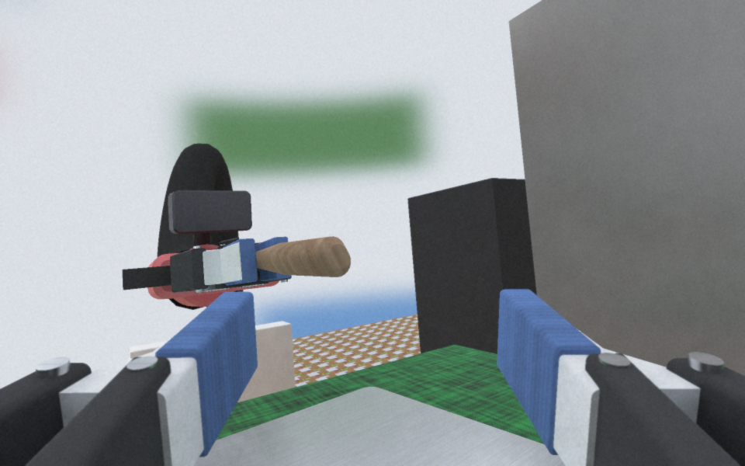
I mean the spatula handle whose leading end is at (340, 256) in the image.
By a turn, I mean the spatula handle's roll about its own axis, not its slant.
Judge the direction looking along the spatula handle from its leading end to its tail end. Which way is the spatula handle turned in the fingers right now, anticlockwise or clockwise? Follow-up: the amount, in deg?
27 degrees anticlockwise

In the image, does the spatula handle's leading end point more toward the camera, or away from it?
toward

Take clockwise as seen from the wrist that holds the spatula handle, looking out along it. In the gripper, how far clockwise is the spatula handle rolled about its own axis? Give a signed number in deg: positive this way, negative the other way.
27

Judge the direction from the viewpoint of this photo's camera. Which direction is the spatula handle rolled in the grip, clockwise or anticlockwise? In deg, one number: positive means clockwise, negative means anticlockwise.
-27

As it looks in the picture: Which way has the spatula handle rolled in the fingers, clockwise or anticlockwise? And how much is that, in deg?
27 degrees anticlockwise
